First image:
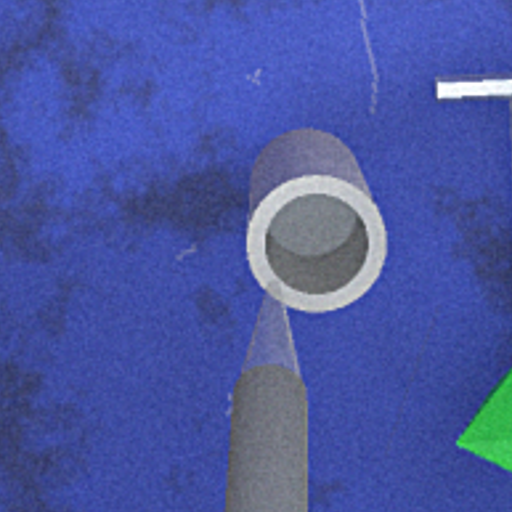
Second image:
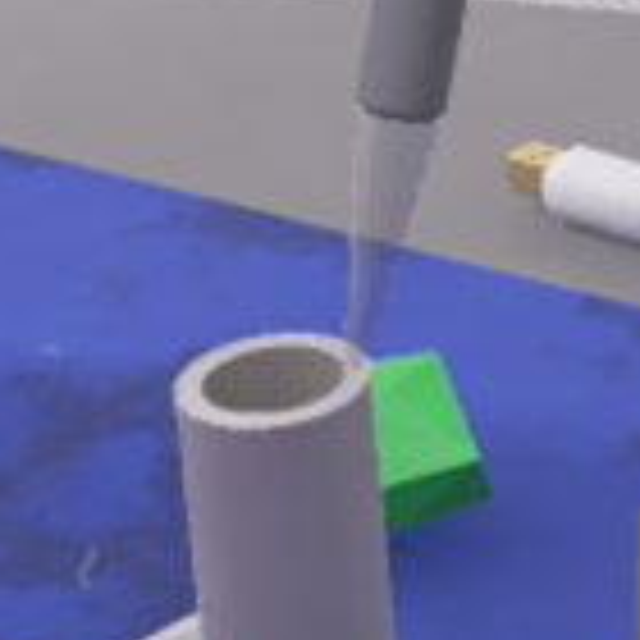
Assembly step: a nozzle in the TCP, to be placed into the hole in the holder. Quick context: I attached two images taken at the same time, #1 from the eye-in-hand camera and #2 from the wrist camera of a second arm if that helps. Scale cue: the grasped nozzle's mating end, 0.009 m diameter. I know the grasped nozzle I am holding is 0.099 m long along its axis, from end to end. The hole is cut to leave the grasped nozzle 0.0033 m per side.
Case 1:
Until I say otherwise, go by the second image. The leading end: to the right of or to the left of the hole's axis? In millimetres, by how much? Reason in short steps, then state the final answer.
Leading end at (352, 366), hole at (273, 378)
Gap along the axis ≈ 1.4 mm
Pushed straight in, it lands at (353, 379)
Its miss has a component of 79.6 px right
Scale that way ≈ 9.42 px/mm
Offset = 79.6 / 9.42 = 8.5 mm
So: Right, 8.5 mm

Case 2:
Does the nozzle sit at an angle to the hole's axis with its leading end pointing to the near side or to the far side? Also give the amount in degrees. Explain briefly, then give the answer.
If it were straight, the nozzle would be seen about 64° from end-on
It's seen about 72° from end-on
Its back end leans 72 - 64 = 8° to the far side, so its leading end points to the near side
So: Near side, 8°

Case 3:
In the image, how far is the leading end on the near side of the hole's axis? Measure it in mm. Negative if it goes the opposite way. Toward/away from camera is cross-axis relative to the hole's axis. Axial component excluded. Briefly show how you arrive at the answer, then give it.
The second image: leading end at (352, 366), hole at (273, 378)
The first image: leading end at (273, 285), hole at (316, 244)
Let g be the gap along the axis, d the offset away from the second image's camera, and s the offset to the right in the second image
s ≈ 8.4 mm
In the second image it looks 0.2 mm out along the axis: 0.89 g + 0.45 d - 0.01 s = 0.2
In the first image it looks -7.4 mm across the axis (right is positive): 0.75 d - 0.66 s = -7.4
Solving: g = 1.6 mm, d = -2.5 mm
So: 2.5

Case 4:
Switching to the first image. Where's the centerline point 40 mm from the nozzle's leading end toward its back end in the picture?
(268, 447)

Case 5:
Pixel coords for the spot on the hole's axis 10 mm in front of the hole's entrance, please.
(319, 258)

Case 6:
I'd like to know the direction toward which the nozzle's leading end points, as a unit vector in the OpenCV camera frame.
[-0.01, -0.64, 0.77]

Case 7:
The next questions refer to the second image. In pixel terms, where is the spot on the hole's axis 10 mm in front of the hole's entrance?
(265, 292)

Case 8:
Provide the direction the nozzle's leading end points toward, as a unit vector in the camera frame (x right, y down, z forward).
[-0.18, 0.98, 0.04]

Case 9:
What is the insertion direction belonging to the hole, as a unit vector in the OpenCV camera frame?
[0.06, 0.97, 0.21]

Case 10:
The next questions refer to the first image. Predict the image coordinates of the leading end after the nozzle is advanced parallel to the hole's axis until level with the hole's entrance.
(273, 282)

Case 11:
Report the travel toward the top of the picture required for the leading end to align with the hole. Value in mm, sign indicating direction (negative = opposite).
5.9
